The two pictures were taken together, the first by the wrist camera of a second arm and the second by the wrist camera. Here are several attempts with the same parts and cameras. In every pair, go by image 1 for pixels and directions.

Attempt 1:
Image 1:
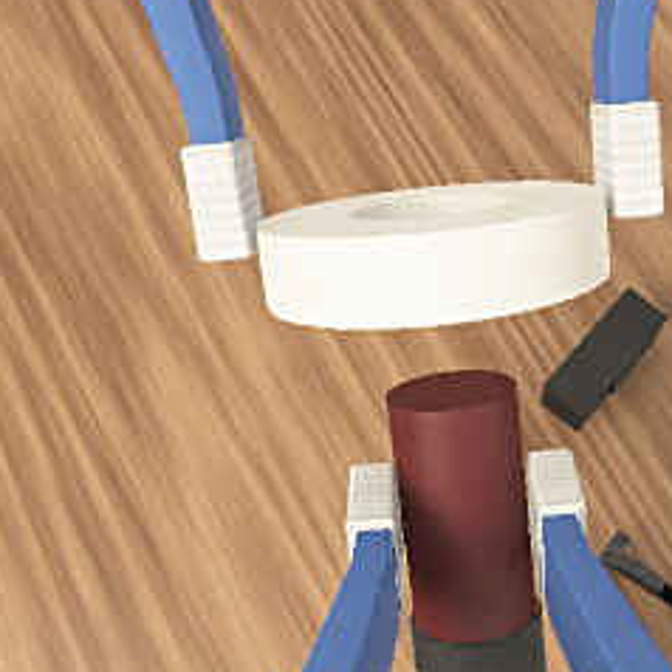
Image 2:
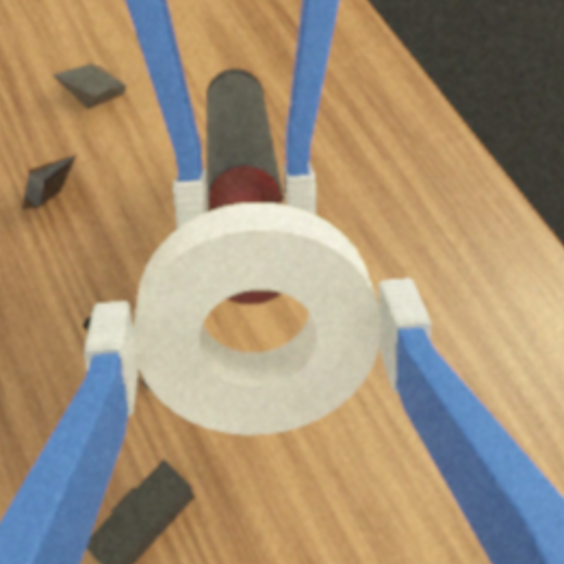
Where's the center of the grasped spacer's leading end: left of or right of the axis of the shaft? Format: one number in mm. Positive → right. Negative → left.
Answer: 0.0

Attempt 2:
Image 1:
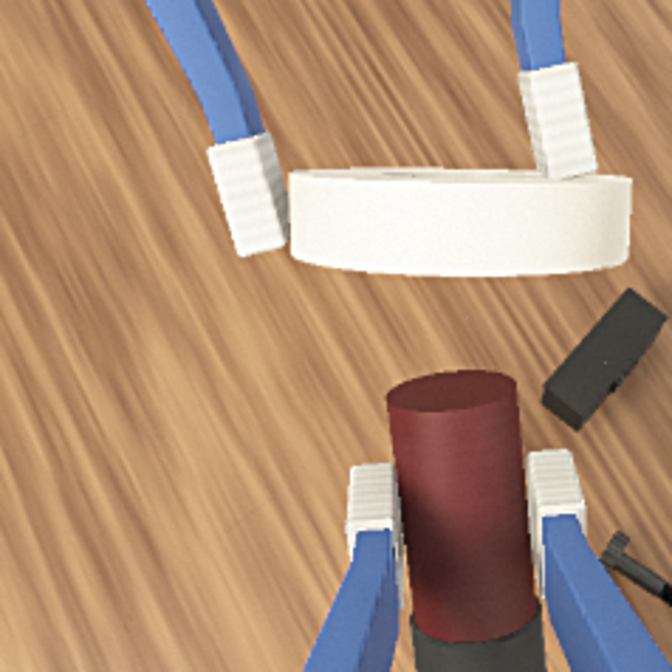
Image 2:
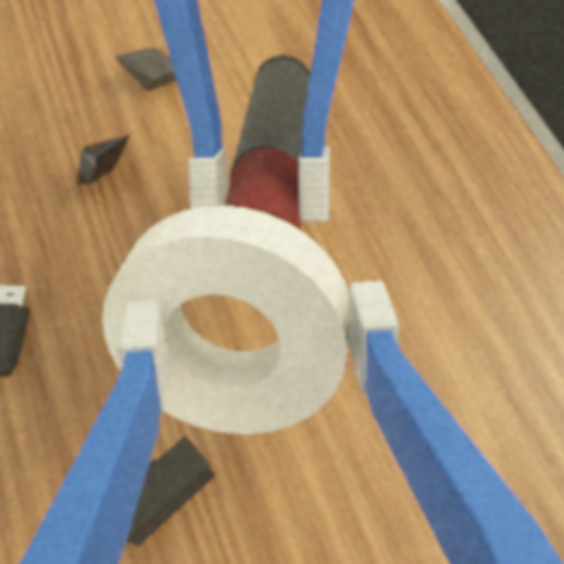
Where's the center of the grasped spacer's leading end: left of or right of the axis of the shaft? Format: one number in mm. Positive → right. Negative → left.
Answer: 4.0

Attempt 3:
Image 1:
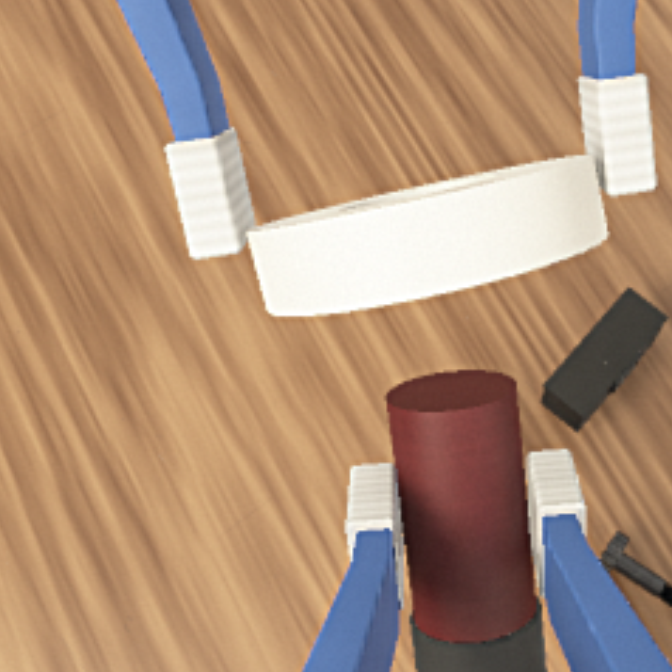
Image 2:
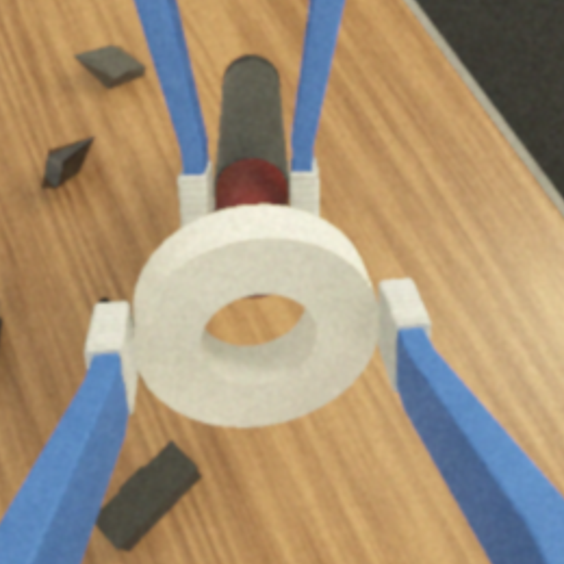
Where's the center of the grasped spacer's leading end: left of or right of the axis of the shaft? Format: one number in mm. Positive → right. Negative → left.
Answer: 0.0

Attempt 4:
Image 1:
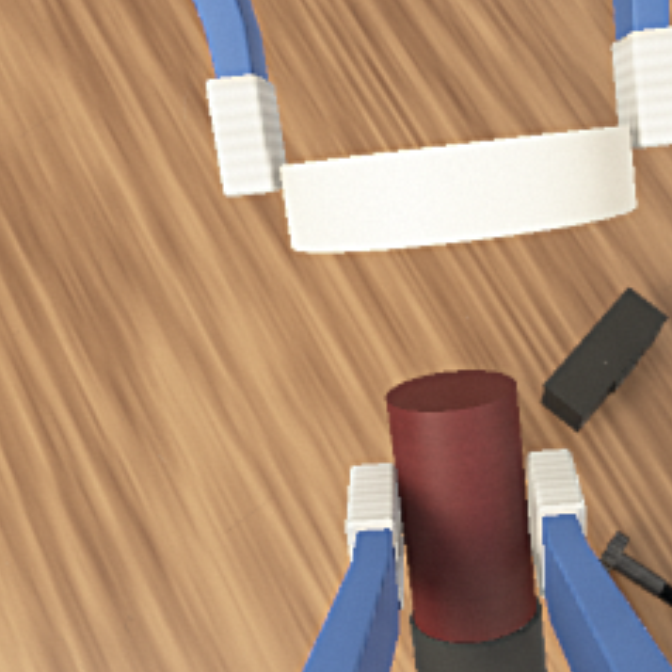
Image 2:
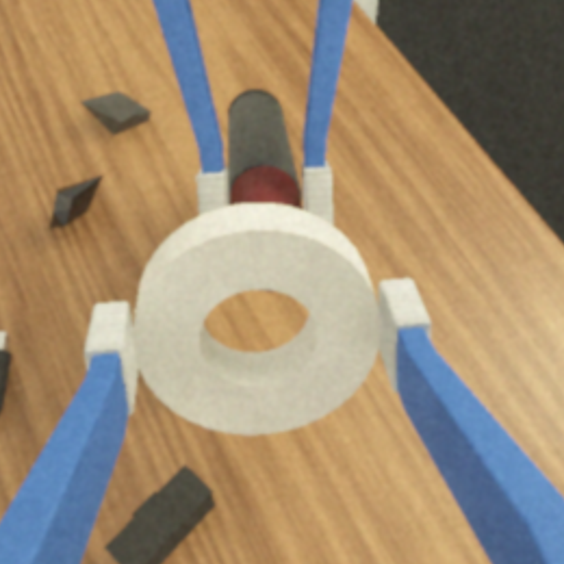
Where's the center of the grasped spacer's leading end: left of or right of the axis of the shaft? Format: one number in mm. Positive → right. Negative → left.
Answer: 5.1

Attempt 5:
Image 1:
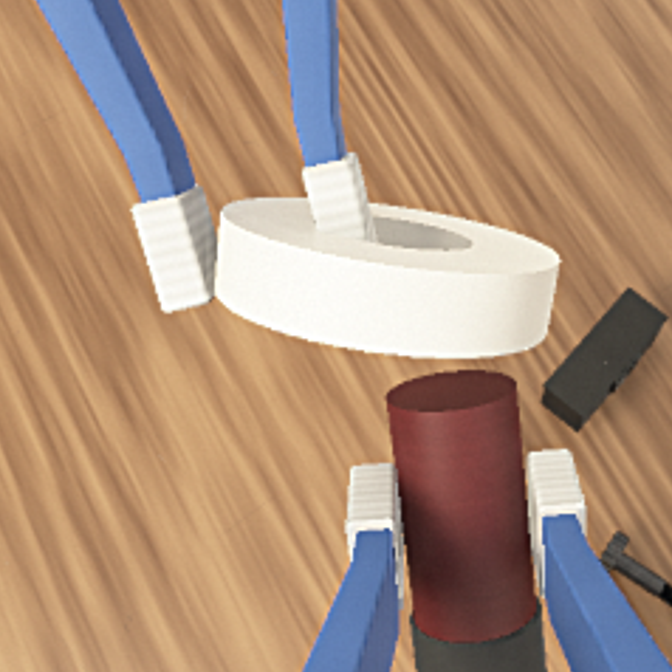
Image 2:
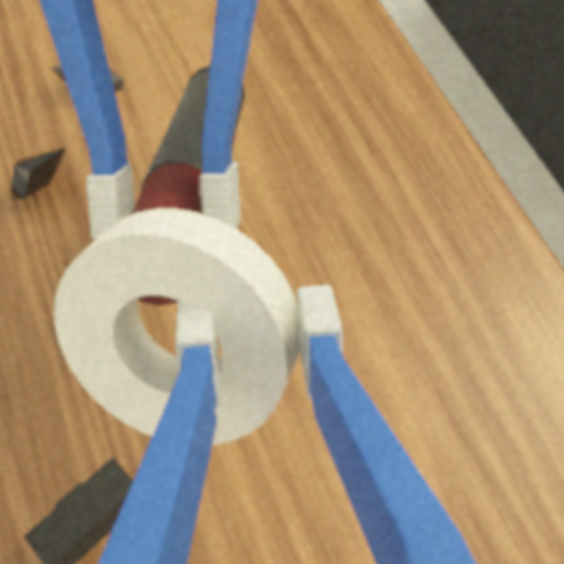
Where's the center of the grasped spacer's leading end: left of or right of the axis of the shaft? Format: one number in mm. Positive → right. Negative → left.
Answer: -9.7
